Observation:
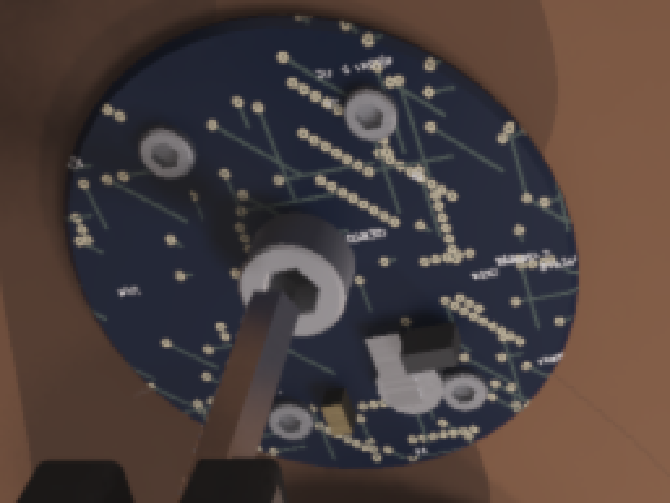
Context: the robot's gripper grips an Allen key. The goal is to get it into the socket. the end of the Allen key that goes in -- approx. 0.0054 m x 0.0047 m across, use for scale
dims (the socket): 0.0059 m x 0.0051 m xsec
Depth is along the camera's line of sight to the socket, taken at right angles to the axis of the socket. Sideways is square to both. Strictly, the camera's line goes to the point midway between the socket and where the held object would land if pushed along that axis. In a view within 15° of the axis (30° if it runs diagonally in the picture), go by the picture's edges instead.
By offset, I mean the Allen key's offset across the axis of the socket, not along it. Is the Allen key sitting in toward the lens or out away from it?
in
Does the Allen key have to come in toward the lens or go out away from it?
out
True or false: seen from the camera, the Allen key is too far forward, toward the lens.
True
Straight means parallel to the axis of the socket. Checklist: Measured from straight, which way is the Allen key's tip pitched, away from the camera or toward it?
The tip is pitched 3° toward the camera.
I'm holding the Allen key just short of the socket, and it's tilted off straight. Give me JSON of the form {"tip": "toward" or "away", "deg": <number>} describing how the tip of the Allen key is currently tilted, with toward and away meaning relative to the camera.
{"tip": "toward", "deg": 3}
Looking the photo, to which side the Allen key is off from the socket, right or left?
Left
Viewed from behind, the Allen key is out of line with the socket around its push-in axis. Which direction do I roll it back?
Counterclockwise
